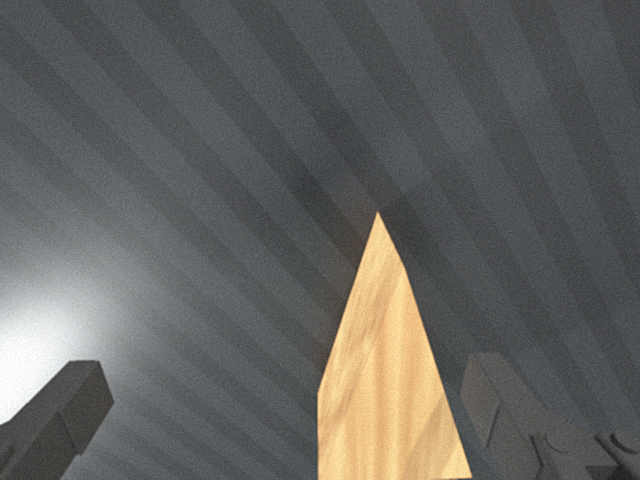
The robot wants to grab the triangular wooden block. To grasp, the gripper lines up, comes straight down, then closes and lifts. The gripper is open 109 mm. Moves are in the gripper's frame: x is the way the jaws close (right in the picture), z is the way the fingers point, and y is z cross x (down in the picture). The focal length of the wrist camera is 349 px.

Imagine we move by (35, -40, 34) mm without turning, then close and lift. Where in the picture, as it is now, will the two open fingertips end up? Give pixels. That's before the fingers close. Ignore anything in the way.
(232, 217) and (546, 212)

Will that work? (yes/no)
yes

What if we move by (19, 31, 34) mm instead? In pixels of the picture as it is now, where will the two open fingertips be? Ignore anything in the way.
(214, 371) and (466, 366)

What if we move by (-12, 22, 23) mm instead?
(125, 376) and (402, 371)
